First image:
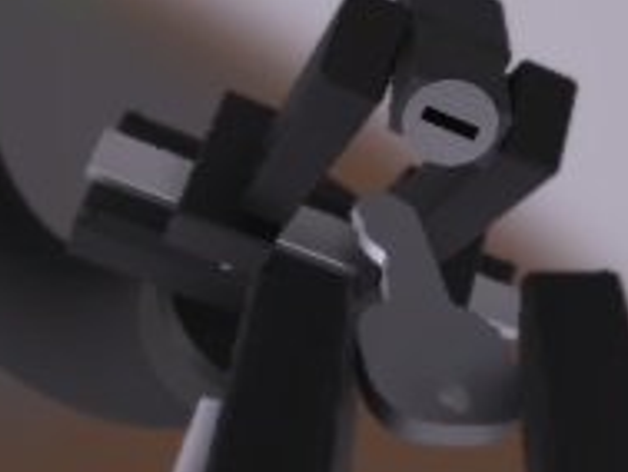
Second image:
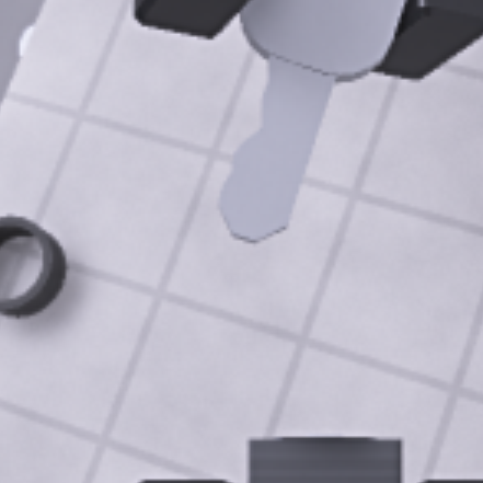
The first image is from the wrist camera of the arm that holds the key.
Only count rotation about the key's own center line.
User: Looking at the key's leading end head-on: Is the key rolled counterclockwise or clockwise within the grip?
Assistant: Counterclockwise
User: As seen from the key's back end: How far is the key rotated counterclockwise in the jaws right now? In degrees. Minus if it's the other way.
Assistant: -20
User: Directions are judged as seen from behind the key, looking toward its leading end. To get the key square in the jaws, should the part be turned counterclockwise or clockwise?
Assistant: Counterclockwise
